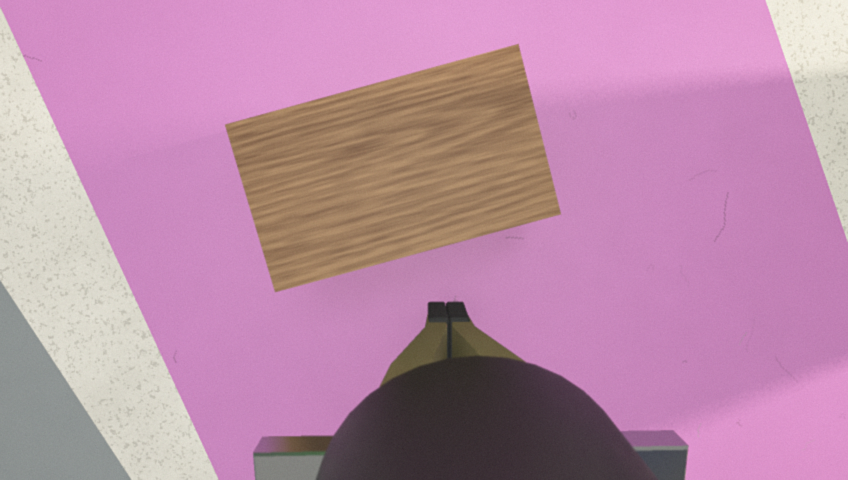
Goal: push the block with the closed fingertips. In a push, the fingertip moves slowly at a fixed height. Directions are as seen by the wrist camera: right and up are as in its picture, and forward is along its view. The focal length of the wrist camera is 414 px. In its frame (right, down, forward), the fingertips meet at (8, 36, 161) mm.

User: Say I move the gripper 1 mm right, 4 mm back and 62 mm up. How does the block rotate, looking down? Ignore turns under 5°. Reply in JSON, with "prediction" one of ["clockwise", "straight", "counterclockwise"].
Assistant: {"prediction": "counterclockwise"}

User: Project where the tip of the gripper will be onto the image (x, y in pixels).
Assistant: (447, 170)

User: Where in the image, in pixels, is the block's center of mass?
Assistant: (398, 176)
